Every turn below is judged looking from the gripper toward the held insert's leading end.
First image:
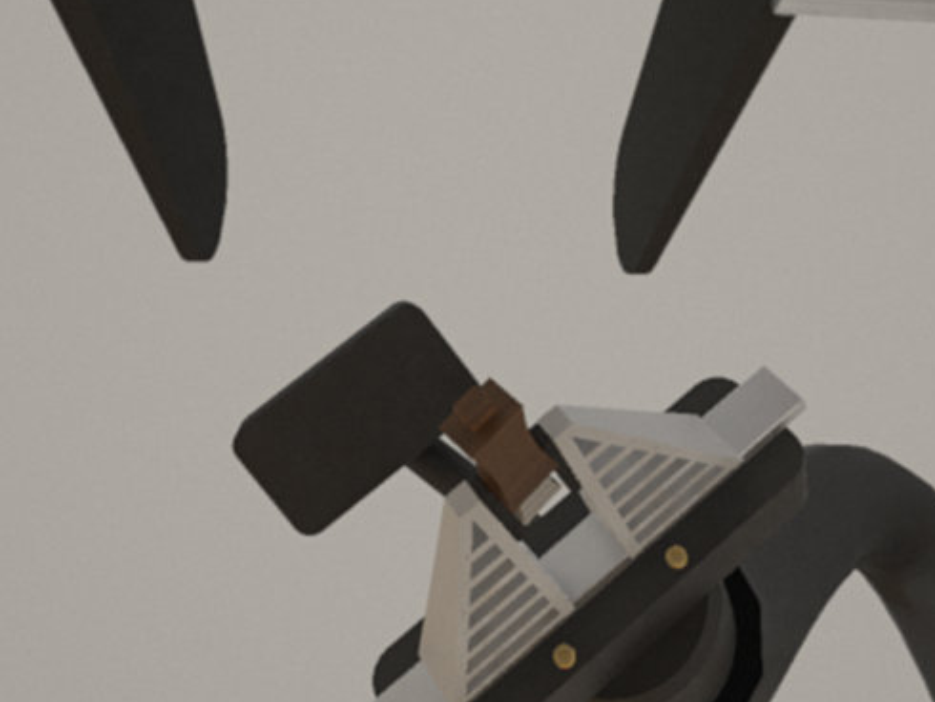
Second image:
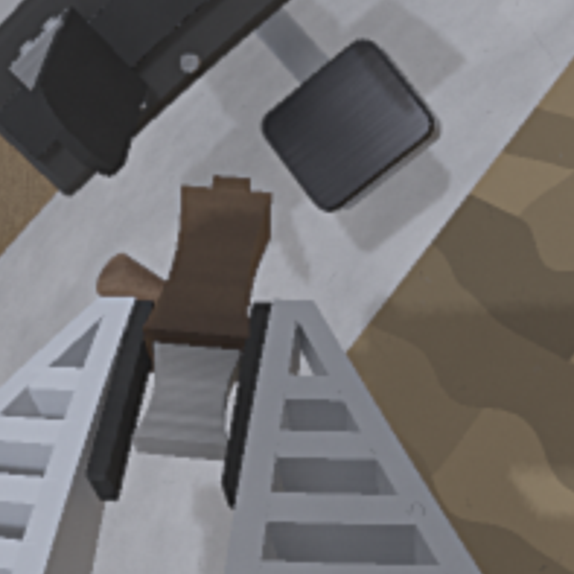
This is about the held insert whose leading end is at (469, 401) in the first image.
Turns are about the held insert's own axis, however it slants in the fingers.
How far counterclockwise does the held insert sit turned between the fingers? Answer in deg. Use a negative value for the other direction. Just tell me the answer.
-7
